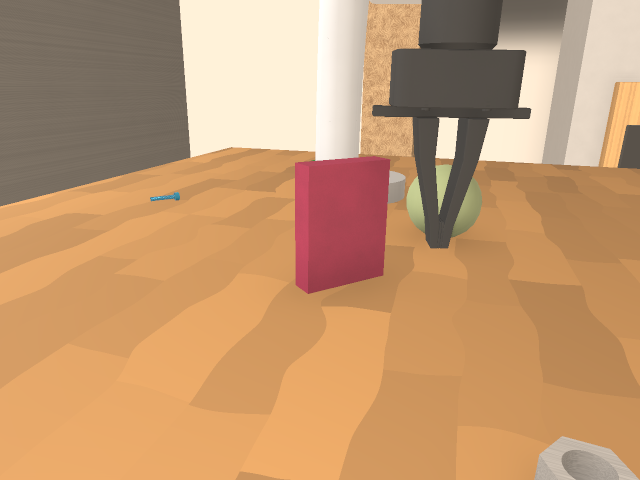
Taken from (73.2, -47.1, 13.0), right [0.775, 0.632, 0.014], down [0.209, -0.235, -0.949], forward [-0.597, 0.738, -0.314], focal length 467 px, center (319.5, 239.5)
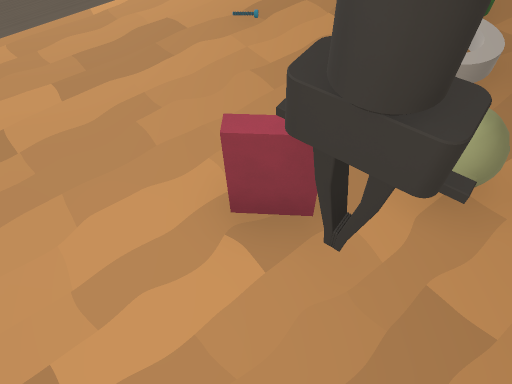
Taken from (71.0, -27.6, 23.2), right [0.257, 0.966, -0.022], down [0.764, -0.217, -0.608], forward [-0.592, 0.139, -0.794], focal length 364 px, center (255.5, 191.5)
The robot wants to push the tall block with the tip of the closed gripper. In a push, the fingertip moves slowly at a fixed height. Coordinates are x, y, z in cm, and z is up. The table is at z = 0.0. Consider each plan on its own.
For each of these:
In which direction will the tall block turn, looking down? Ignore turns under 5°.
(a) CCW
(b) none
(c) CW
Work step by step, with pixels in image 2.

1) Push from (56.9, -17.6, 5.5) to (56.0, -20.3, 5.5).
Center of mass: (272, 170)
Path: (353, 159) to (310, 157)
The line of the push goes through the center of mass.
That leaves almost no lever to turn it.
Answer: b

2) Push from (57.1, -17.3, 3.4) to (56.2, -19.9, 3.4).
Center of mass: (272, 170)
Path: (352, 179) to (312, 178)
The line of the push goes through the center of mass.
That leaves almost no lever to turn it.
Answer: b
